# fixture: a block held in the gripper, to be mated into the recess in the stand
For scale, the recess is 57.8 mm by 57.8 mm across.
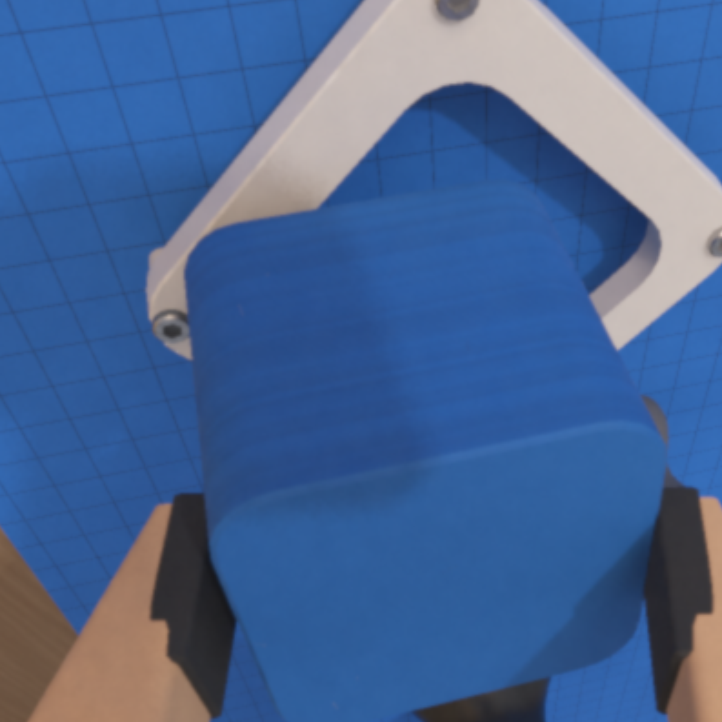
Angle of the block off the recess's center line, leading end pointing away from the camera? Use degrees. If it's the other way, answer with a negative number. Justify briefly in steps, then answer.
If it were straight, the block would be seen about 45° from end-on
It's seen about 41° from end-on
Its rear end leans 45 - 41 = 4° nearer to the camera, so its leading end points further from the camera
Answer: 4
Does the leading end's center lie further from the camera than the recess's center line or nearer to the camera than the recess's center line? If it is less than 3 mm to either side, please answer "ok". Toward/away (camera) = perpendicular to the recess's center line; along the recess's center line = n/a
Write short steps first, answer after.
Leading end at (383, 344), recess at (458, 285)
Gap along the axis ≈ 6.1 mm
Pushed straight in, it lands at (376, 319)
Its miss has a component of 7.5 px further from the camera
Scale that way ≈ 4.4 px/mm
Offset = 7.5 / 4.4 = 1.7 mm
Answer: ok
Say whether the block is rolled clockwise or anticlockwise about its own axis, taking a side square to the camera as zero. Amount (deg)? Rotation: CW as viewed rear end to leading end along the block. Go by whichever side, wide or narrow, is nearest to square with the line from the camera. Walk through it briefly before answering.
Across its leading end, its midline runs from (220, 376) to (540, 314)
Square to the camera, that would run from (224, 388) to (539, 301)
So it's rolled about 6° clockwise
Answer: 6° clockwise
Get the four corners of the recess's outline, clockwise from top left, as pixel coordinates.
(456, 51), (684, 248), (459, 440), (211, 326)
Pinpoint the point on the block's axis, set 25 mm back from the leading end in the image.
(414, 451)
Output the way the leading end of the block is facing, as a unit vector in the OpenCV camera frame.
[-0.25, -0.75, 0.62]
